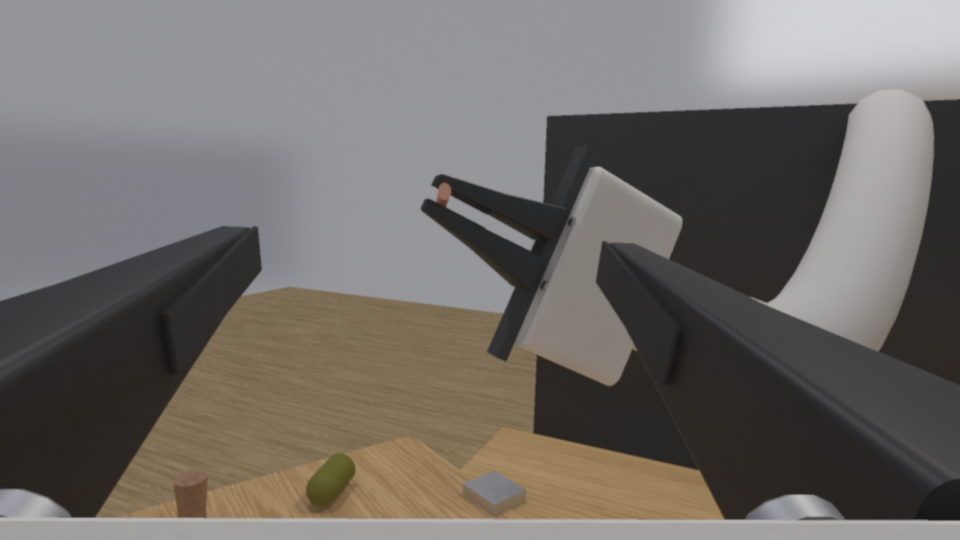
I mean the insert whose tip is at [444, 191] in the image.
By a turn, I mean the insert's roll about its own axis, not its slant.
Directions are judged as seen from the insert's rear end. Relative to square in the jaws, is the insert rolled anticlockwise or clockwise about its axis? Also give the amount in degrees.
Clockwise, 25°
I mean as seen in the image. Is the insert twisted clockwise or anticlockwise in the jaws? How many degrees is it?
Anticlockwise, 25°
